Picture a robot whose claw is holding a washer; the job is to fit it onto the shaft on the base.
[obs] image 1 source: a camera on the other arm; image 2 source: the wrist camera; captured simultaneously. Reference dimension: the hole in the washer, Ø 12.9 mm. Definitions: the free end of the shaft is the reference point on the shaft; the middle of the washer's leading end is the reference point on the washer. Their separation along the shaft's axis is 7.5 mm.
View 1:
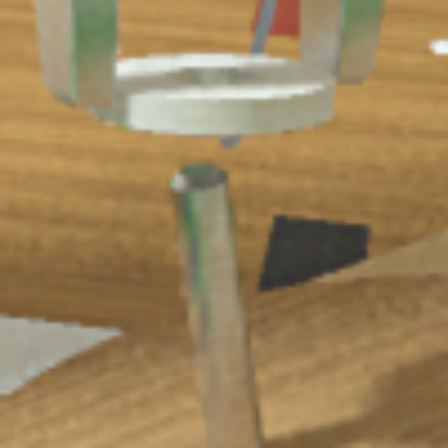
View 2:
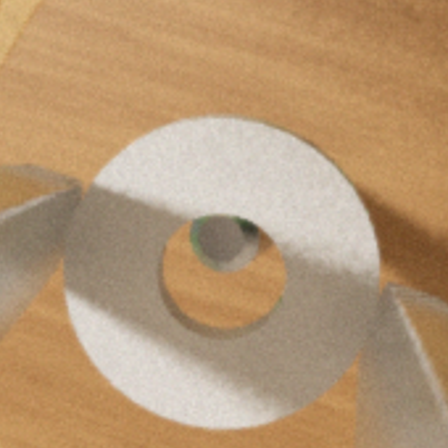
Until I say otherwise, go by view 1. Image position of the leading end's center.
(211, 111)
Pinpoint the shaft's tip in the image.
(197, 169)
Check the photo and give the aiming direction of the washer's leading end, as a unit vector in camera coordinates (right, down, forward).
[0.00, 0.98, 0.21]
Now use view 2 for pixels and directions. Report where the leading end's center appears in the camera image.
(225, 267)
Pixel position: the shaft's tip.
(221, 239)
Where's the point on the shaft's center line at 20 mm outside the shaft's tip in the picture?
(165, 275)
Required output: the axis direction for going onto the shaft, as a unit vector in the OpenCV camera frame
[0.20, -0.19, 0.96]
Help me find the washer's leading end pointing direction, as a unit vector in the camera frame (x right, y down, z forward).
[0.02, -0.21, 0.98]
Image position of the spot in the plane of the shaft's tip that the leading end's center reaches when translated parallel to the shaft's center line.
(243, 254)
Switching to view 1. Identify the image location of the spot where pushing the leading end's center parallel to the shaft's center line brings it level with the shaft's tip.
(219, 165)
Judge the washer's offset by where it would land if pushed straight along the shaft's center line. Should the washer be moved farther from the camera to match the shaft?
No
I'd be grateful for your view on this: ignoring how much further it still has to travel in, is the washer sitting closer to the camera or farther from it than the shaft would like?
farther
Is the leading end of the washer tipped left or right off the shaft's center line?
Left
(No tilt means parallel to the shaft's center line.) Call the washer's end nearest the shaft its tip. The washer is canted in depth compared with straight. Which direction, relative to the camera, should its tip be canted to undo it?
Away from the camera
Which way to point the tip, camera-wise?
Away from the camera.
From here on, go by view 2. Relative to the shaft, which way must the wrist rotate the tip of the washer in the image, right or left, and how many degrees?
Right, 11 degrees
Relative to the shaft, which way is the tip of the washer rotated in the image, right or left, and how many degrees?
Left, 11 degrees
